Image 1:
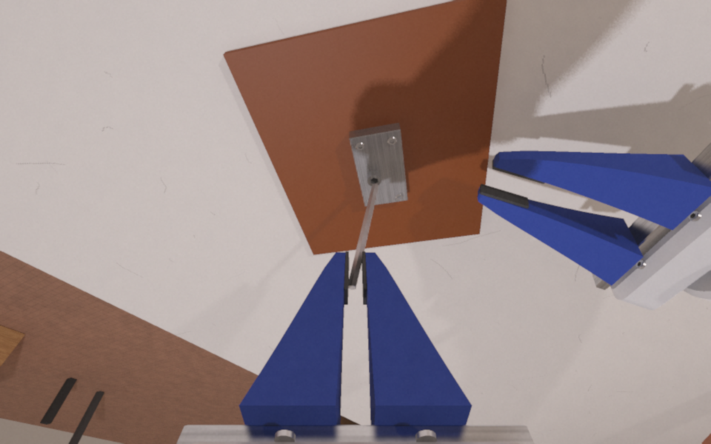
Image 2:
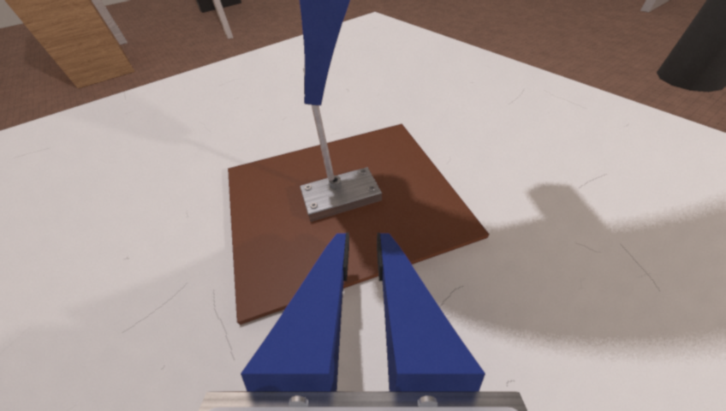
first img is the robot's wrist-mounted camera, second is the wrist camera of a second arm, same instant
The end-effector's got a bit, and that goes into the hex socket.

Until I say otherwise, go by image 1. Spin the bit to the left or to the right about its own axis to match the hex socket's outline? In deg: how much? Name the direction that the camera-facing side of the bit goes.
Unclear from this view: somewhere between 40.0° left and 3.0° left. I'd look again from closer, or from another side.

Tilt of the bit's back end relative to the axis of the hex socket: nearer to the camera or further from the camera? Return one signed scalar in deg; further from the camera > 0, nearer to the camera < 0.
0.8

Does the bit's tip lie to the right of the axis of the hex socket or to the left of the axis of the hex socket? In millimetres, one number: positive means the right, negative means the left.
0.5

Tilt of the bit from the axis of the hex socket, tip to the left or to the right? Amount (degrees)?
Right, 11.1°

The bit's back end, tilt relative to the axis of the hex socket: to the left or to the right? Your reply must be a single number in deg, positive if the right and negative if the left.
-11.1
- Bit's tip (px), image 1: (375, 185)
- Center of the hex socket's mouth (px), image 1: (374, 181)
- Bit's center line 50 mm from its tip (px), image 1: (361, 247)
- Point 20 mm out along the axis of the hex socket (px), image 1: (375, 202)
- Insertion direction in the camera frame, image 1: [0.00, -0.70, 0.71]
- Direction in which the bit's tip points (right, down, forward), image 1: [0.19, -0.71, 0.67]
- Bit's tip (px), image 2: (331, 179)
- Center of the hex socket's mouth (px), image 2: (334, 179)
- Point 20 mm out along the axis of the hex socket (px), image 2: (330, 158)
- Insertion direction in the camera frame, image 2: [0.06, 0.65, 0.76]
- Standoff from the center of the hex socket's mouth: 1.9 mm
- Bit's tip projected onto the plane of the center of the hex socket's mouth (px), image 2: (331, 181)
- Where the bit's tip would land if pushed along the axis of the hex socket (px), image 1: (375, 184)

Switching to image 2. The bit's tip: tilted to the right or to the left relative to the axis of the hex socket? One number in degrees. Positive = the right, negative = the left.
1.3

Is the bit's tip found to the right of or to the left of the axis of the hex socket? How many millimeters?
Left, 2.4 mm

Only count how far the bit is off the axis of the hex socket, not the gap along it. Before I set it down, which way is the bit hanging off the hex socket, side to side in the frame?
Left
